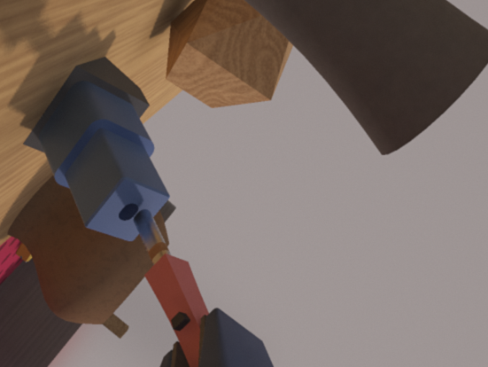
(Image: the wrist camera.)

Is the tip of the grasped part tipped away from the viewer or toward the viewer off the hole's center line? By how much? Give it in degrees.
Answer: 0.2° away
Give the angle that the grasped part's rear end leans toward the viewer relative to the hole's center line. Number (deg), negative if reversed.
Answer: 0.2
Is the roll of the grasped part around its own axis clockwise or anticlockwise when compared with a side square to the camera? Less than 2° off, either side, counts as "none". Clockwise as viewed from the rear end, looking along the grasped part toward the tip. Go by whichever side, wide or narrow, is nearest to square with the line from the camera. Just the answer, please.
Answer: Anticlockwise
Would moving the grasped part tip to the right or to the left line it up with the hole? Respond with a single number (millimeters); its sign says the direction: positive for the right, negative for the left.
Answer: -2.0
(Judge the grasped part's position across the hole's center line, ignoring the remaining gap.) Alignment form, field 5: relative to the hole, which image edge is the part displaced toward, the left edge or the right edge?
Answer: Right edge
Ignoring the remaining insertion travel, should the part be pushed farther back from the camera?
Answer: No.
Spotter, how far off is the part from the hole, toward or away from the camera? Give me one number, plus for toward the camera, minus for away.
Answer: -1.4 mm
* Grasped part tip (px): (141, 216)
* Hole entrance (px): (128, 212)
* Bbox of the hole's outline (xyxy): [118, 203, 138, 220]
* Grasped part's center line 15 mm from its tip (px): (168, 272)
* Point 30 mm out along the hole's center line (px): (184, 332)
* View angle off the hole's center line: 47.1°
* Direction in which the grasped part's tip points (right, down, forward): [-0.38, -0.76, 0.53]
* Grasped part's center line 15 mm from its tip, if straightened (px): (168, 272)
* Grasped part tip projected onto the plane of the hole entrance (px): (139, 212)
